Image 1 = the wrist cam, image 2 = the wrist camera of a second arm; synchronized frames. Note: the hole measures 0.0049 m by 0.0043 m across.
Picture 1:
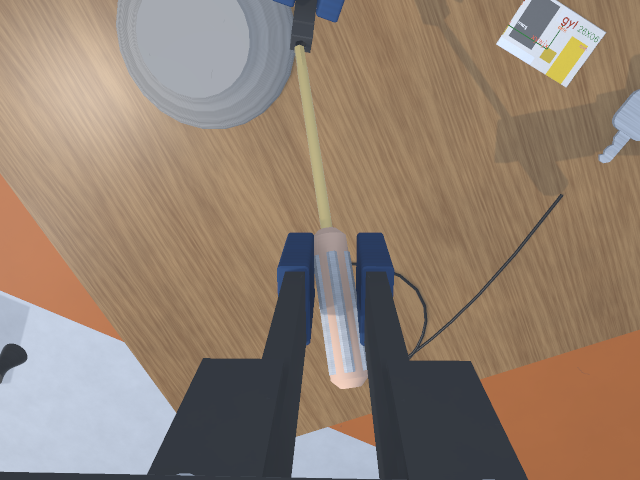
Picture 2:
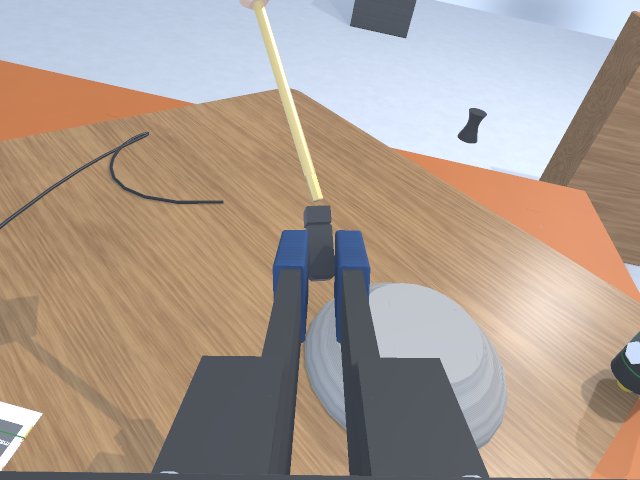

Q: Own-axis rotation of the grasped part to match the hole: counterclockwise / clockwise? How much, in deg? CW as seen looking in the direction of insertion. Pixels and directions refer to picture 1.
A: Can't tell exactly from this view: somewhere between 18° clockwise and 17° counterclockwise. A closer look or another angle would help.
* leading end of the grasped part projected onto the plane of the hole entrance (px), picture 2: [318, 207]
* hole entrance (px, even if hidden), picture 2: [316, 208]
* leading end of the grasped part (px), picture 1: [298, 47]
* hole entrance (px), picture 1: [300, 44]
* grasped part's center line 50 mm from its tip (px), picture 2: [280, 77]
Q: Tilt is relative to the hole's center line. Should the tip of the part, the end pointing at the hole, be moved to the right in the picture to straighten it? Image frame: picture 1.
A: Yes
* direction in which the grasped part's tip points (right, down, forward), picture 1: [-0.14, -0.95, 0.27]
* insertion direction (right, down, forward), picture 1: [0.09, -0.96, 0.25]
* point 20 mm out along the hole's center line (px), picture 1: [295, 86]
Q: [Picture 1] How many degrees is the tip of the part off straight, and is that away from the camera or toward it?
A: 2°, away from the camera
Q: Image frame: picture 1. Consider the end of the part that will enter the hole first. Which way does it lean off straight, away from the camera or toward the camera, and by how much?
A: Away from the camera, 2°
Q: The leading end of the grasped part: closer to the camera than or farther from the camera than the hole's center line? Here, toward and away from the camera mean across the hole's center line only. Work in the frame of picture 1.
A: closer
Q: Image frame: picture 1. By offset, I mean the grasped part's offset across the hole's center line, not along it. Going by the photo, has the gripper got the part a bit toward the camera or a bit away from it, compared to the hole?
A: A bit toward the camera, 1.4 mm.
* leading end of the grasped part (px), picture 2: [318, 200]
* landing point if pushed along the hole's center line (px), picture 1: [299, 42]
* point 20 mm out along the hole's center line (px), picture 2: [312, 158]
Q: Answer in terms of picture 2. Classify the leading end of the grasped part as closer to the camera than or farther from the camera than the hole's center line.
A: closer
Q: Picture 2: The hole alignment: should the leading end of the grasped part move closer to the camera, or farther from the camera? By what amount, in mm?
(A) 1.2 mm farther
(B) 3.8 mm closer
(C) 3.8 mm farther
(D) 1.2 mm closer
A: A
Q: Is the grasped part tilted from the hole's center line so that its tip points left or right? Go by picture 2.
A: right
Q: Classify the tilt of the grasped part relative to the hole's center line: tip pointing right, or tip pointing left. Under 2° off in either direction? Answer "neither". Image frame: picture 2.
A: right
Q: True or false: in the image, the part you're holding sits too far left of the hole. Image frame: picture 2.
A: False
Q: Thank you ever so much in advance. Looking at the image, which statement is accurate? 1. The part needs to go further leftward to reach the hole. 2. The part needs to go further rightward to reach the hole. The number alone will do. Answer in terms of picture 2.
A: 1
